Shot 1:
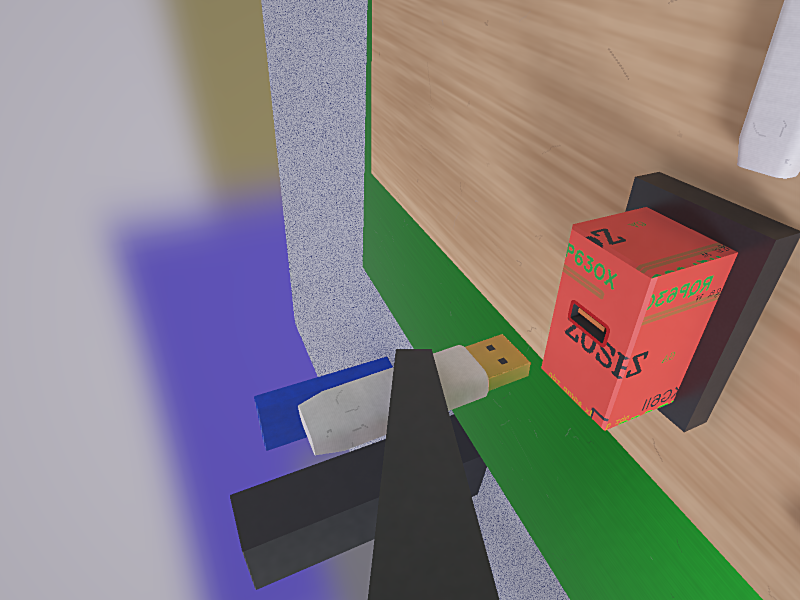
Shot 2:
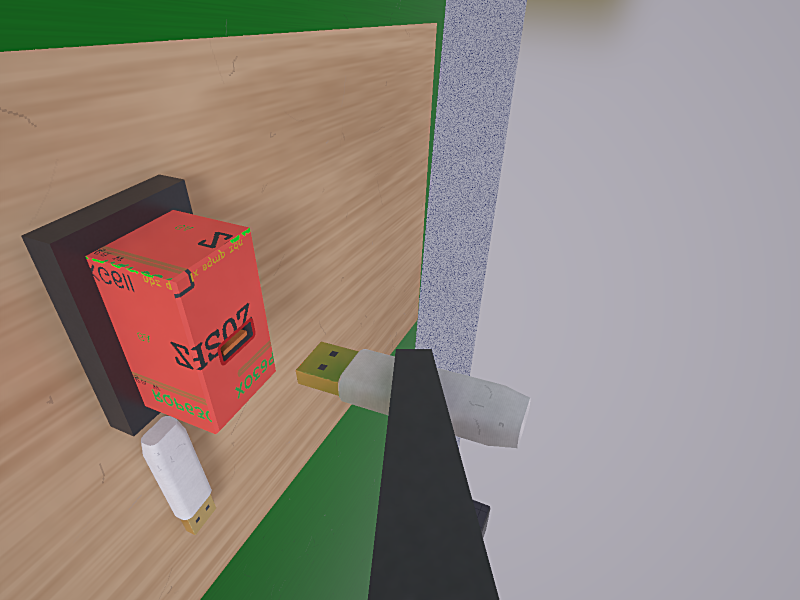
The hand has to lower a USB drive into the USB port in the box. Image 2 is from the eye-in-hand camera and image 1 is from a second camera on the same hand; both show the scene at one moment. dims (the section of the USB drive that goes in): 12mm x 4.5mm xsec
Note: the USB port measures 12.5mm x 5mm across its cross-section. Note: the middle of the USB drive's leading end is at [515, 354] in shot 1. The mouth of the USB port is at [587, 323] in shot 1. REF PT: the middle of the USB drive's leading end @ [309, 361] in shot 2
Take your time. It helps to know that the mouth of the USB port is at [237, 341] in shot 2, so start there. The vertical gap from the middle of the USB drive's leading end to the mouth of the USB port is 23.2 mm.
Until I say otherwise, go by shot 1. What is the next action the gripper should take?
Shift the USB drive 1.8 mm toward the top of the picture and 0.8 mm nearer to the camera. Then push it straight in.

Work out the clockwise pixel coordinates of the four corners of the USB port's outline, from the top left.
[573, 302], [607, 328], [602, 344], [570, 317]

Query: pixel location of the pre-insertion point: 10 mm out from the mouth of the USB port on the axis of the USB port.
[557, 332]

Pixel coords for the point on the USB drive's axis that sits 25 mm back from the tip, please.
[425, 386]

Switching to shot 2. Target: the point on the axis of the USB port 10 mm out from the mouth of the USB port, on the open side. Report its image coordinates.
[268, 351]

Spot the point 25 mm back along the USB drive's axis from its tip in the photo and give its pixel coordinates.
[401, 387]

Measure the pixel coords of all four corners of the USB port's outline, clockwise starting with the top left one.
[219, 347], [250, 320], [253, 335], [223, 362]

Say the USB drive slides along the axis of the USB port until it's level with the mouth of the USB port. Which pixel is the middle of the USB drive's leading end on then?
[234, 337]

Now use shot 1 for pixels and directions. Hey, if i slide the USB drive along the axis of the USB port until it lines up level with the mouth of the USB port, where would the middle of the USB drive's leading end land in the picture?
[588, 330]

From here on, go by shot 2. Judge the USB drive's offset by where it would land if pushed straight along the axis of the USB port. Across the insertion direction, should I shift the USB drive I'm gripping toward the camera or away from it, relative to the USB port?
I should shift it away from the camera.
